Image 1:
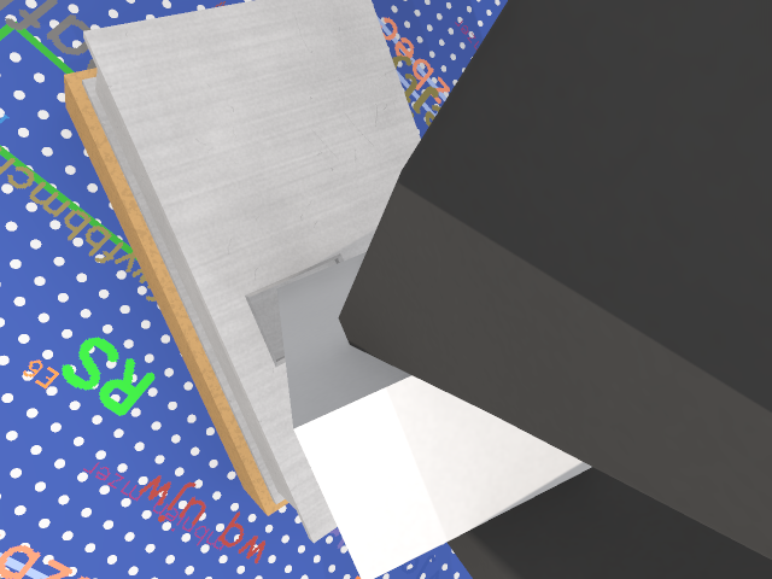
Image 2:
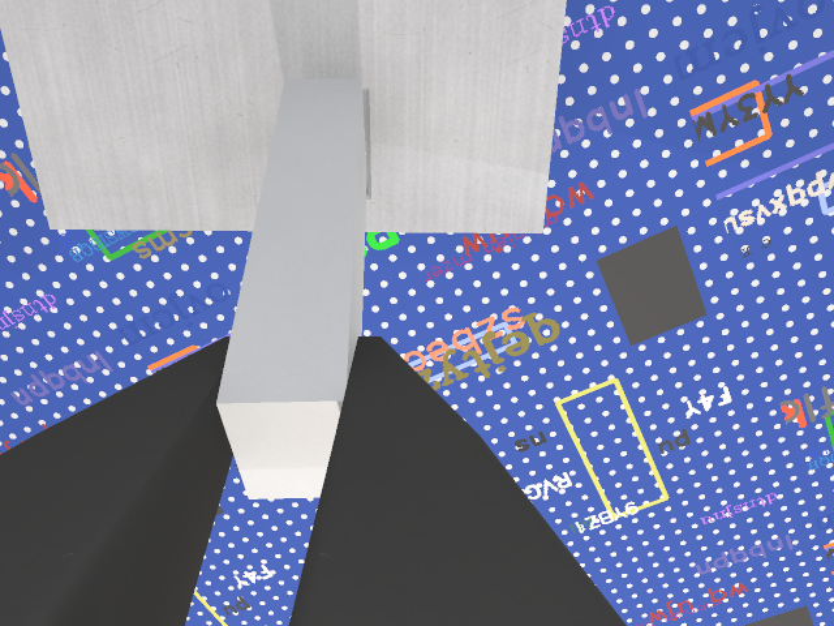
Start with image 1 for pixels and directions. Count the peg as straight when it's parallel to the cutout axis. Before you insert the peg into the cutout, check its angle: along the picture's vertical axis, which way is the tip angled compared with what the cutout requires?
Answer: Up

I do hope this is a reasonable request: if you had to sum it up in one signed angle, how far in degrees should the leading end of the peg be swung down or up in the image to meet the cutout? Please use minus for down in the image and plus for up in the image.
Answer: -9°

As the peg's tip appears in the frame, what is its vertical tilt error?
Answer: Tip tilted up

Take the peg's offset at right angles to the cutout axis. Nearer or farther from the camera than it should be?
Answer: farther

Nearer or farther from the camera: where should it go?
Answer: nearer

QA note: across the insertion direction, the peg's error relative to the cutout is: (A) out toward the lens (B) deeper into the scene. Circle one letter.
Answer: B

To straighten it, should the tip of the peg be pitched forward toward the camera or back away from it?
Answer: The tip should be pitched forward toward the camera.

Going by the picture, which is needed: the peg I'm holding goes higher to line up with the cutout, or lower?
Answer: lower
